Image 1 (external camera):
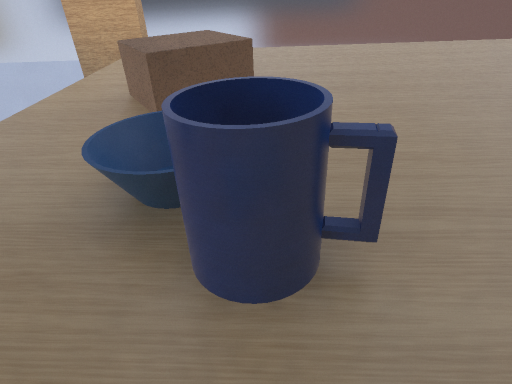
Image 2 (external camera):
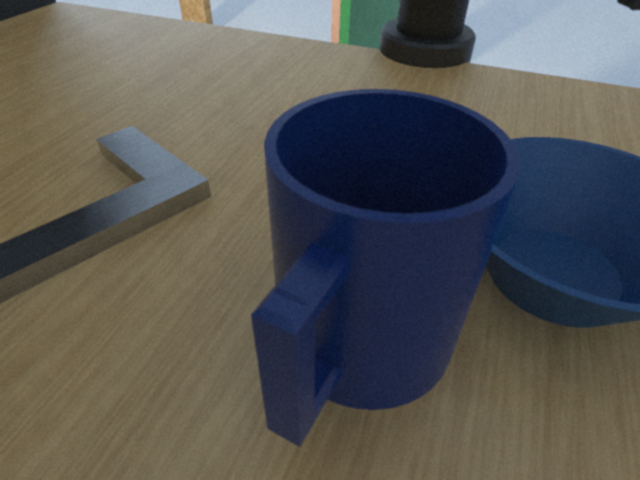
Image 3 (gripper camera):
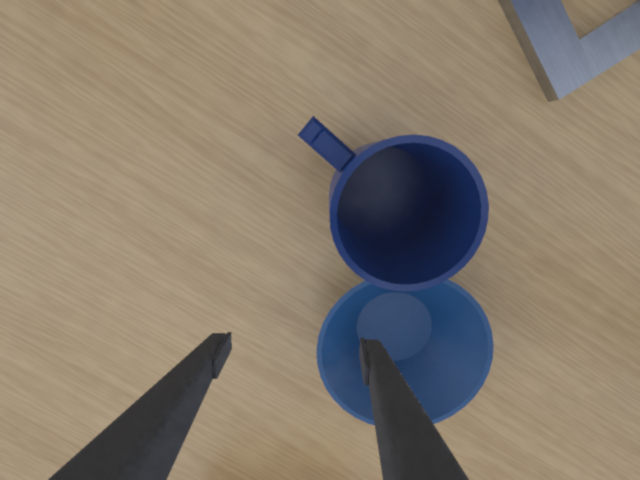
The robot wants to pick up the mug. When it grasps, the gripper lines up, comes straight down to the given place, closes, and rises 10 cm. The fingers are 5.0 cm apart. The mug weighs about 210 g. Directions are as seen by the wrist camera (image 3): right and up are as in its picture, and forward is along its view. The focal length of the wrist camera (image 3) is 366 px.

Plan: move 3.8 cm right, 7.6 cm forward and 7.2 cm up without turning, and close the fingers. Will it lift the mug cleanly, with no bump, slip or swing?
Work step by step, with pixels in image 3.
Open fingertips: (325, 185) and (409, 188)
Their height above the table: 4.1 cm
Way in: clear.
The fingers overlap it by 5.0 cm from their tips.
Width at the pads: 0.5 cm
Once gripped, the pads press on it head-on.
Weight: about 210 g
Center of mass: (382, 195), 3.0 cm horizontally from the middle of where it's gripped
The pads can hold that.
Answer: Yes

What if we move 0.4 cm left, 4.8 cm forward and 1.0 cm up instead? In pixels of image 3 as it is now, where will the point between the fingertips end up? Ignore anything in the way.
(293, 299)

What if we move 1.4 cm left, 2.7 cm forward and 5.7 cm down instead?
(269, 450)

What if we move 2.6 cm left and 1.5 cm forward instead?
(236, 333)

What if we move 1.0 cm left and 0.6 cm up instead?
(270, 327)

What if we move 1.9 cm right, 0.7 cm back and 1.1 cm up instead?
(345, 318)

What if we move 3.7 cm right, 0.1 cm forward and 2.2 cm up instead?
(389, 287)

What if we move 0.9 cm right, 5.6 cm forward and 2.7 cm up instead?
(318, 264)

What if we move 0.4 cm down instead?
(295, 352)
